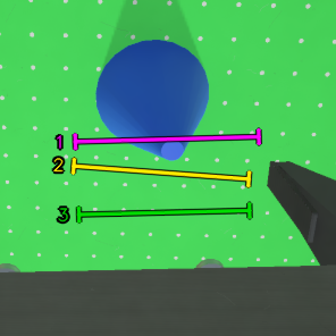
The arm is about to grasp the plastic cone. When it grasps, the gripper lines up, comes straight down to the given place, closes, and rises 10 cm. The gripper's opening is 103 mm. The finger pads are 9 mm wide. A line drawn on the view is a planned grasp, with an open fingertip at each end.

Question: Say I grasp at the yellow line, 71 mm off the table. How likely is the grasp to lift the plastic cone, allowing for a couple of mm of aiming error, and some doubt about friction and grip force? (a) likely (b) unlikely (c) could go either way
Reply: b
